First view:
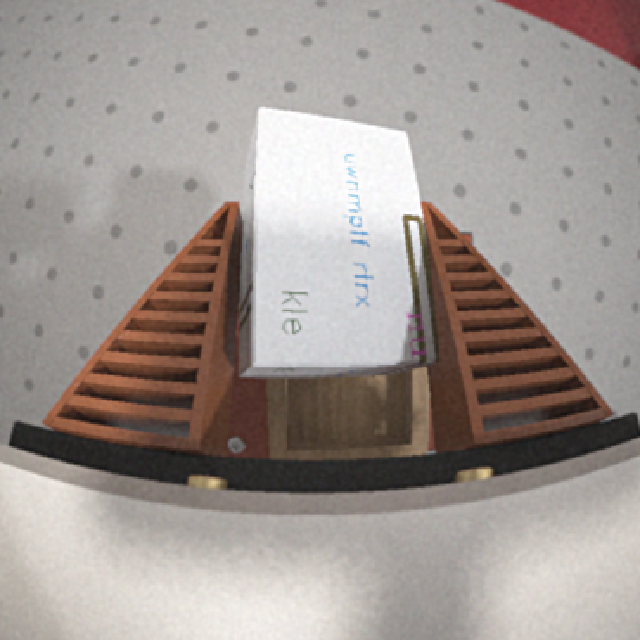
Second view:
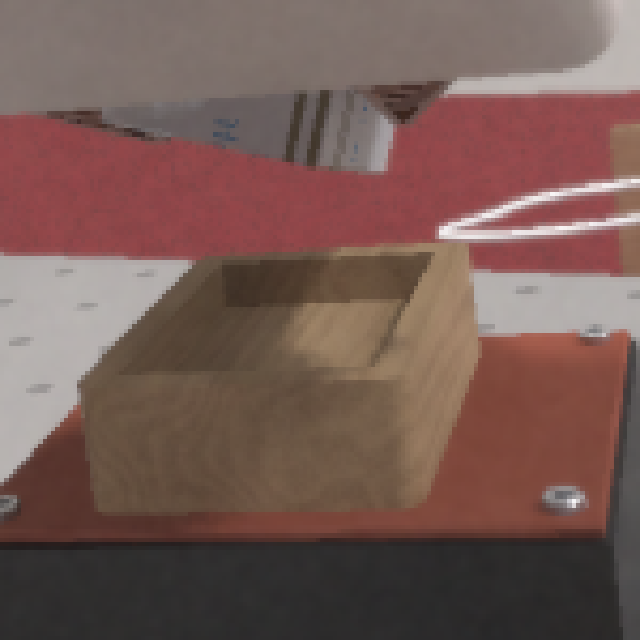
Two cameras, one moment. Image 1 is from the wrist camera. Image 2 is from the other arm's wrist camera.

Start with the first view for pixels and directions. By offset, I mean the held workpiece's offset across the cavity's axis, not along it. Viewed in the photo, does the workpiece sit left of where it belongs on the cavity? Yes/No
Yes
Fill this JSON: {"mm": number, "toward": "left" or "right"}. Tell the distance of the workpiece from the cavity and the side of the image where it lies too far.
{"mm": 10.4, "toward": "left"}
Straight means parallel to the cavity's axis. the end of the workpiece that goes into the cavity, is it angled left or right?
left
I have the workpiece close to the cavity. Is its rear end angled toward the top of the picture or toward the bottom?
Top
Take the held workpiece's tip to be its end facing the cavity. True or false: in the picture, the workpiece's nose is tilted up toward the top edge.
False
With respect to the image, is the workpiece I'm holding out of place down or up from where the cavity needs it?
up
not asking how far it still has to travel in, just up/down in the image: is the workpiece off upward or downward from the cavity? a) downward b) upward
b
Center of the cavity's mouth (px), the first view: (349,359)
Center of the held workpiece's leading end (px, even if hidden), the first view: (314,265)
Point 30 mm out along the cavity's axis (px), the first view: (362,376)
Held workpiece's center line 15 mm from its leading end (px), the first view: (333,240)
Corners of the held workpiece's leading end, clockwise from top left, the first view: (247,167), (369,182), (388,372), (241,374)
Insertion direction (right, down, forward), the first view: [0.00, 0.17, 0.99]
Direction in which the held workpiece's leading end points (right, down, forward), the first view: [-0.27, 0.40, 0.88]
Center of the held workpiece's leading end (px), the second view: (252,149)
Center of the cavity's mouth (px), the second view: (288,308)
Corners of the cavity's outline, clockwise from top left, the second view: (220,263), (435,251), (374,365), (117,375)
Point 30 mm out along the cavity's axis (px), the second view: (264,120)
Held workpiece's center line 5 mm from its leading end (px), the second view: (258,120)
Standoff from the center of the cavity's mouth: 20.2 mm
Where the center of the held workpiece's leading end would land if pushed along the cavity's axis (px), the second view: (267,264)
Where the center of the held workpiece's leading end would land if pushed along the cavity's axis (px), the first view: (313,273)
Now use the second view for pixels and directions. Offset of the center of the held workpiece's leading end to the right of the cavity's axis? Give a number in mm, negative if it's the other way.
-2.5
